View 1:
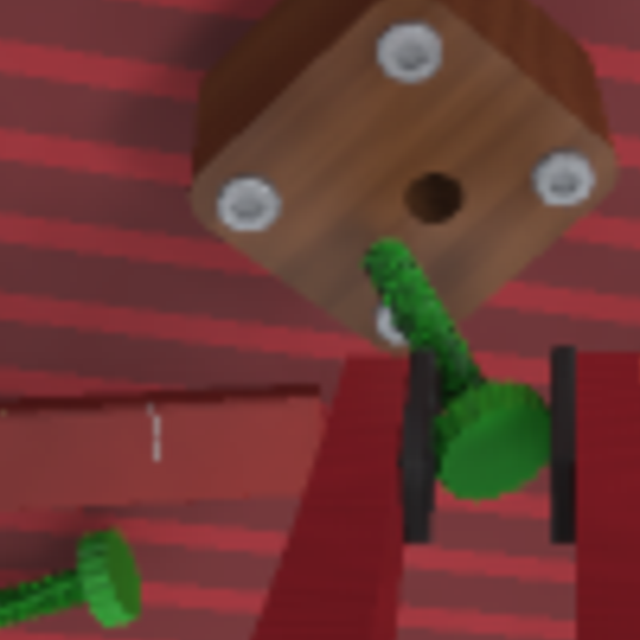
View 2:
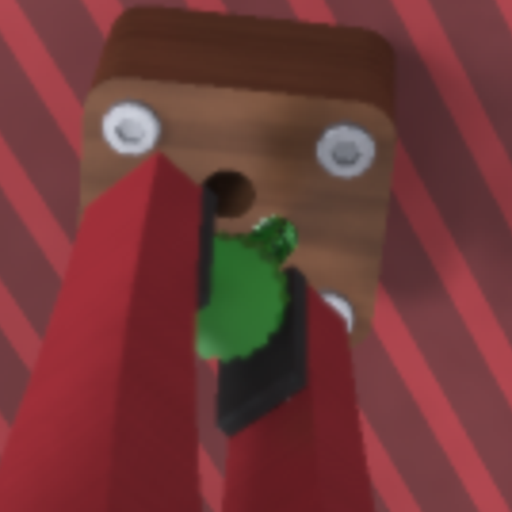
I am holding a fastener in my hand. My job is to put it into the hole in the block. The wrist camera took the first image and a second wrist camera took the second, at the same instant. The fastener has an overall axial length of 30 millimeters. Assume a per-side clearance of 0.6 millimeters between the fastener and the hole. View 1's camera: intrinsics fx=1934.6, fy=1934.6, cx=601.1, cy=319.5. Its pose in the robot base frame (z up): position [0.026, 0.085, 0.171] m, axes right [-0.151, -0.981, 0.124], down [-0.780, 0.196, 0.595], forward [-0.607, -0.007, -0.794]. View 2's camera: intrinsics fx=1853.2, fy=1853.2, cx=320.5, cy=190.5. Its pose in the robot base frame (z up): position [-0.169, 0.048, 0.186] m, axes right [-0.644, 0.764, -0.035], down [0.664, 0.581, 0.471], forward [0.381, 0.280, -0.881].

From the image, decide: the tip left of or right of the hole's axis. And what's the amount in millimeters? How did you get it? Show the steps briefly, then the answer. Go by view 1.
Tip at (384, 257), hole at (434, 198)
Gap along the axis ≈ 5.6 mm
Pushed straight in, it lands at (382, 226)
Its miss has a component of 53.6 px left
Scale that way ≈ 9.72 px/mm
Offset = 53.6 / 9.72 = 5.5 mm
=> left, 5.5 mm
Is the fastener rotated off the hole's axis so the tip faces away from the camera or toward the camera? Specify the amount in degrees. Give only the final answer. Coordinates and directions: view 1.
toward, 7°
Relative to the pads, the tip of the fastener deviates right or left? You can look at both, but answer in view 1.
left
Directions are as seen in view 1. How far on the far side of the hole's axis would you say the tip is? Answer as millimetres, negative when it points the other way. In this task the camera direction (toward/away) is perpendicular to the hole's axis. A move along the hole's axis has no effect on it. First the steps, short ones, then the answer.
View 1: tip at (384, 257), hole at (434, 198)
View 2: tip at (276, 237), hole at (227, 194)
Let g be the gap along the axis, d the offset away from view 1's camera, and s the offset to the right in view 1
s ≈ -5.5 mm
In view 1 it looks 5.4 mm out along the axis: 0.55 g + 0.84 d + 0.02 s = 5.4
In view 2 it looks 3.7 mm out along the axis: 0.48 g - 0.69 d - 0.55 s = 3.7
Solving: g = 5.6 mm, d = 2.9 mm
=> 2.9
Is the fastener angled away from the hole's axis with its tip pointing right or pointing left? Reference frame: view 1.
left
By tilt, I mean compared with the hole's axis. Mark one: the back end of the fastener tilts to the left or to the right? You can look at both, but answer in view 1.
right
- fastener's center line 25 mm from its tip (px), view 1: (479, 419)
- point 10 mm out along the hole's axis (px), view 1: (440, 253)
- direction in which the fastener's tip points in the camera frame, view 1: [-0.43, -0.62, 0.65]
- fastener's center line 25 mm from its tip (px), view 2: (230, 288)
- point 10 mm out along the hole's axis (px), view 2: (220, 238)
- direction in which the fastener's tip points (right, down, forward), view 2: [0.16, -0.17, 0.97]
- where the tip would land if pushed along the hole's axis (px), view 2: (279, 212)
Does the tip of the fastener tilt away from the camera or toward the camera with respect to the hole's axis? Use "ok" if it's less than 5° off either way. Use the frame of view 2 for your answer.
away
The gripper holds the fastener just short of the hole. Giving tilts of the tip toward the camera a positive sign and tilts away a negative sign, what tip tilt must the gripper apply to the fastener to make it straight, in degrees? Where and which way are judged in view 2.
+17°
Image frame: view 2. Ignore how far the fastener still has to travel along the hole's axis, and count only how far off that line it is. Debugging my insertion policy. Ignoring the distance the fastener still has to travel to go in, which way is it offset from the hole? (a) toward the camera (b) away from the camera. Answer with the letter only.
b
